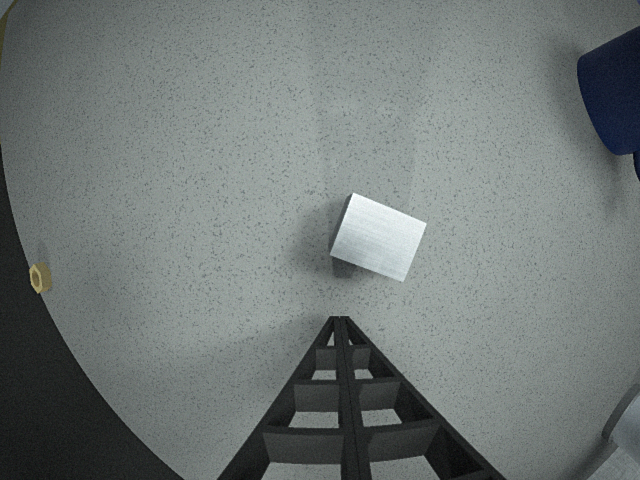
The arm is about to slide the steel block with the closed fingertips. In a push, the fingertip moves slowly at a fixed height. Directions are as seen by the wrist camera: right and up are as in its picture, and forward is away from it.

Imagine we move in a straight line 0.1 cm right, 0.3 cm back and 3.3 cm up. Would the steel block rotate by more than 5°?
Yes.

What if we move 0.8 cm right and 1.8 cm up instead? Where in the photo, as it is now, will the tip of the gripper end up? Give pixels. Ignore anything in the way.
(358, 281)

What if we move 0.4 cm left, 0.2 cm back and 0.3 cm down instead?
(329, 329)

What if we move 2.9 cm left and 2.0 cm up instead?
(270, 277)
